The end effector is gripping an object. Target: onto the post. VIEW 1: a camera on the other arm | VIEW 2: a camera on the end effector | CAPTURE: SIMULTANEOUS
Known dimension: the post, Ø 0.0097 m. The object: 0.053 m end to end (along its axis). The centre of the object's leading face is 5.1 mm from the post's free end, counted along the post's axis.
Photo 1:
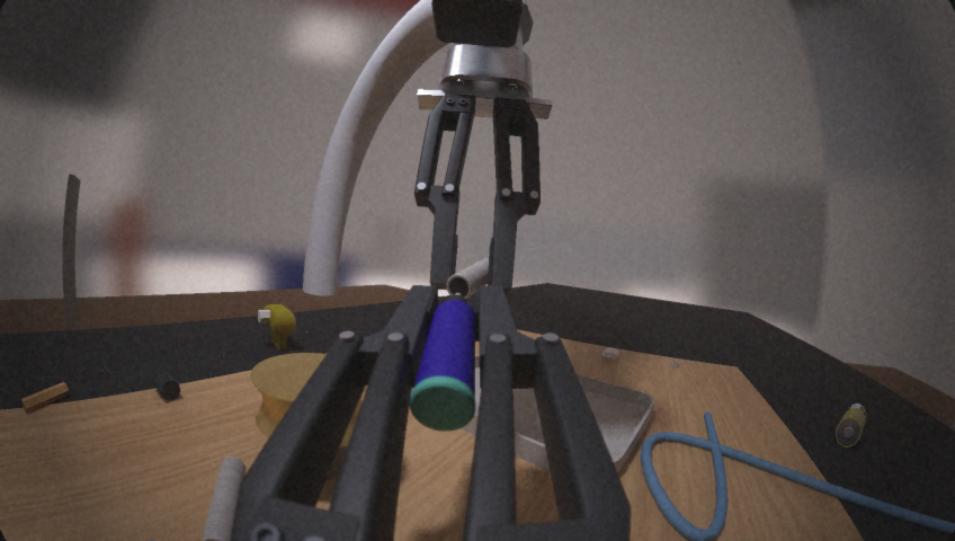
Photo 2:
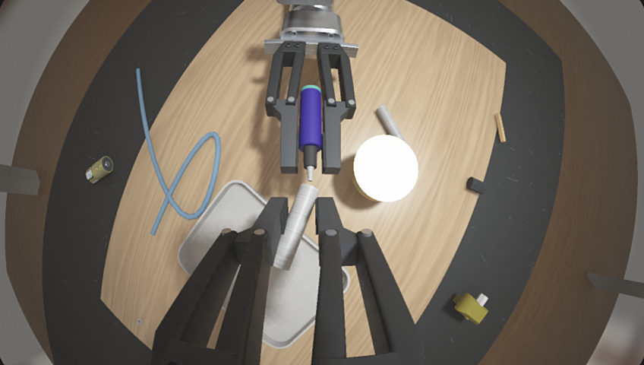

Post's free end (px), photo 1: (457, 295)
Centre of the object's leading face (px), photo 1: (458, 287)
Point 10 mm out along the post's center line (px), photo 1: (459, 287)
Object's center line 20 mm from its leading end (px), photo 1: (474, 277)
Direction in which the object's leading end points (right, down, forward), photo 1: [-0.36, 0.21, -0.91]
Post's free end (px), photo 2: (310, 180)
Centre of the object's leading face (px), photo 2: (310, 187)
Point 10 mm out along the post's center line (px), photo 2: (310, 195)
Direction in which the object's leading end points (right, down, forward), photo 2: [0.35, -0.90, 0.27]
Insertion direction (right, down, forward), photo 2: [-0.02, -0.94, 0.33]
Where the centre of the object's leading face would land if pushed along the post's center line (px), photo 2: (310, 179)
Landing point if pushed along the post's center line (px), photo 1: (458, 291)
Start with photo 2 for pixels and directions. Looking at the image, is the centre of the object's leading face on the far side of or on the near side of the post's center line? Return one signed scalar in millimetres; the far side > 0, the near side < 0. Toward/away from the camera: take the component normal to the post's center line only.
-1.8
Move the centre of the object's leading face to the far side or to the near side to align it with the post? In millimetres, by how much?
1.8 mm to the far side
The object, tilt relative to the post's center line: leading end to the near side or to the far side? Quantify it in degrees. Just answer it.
3.8 deg to the near side
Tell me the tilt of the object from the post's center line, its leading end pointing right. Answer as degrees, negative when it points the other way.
21.3
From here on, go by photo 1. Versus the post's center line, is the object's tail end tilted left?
No
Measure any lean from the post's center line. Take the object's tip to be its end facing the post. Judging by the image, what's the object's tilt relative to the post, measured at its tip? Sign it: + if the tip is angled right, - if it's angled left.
-21.5°
